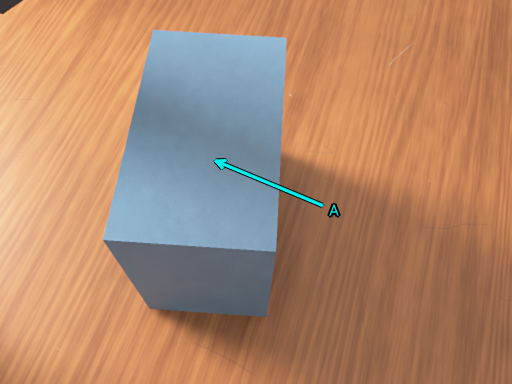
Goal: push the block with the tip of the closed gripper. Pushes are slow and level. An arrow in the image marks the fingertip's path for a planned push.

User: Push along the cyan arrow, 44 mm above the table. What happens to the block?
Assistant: It slides, and turns counterclockwise by about 30° (seen from above).
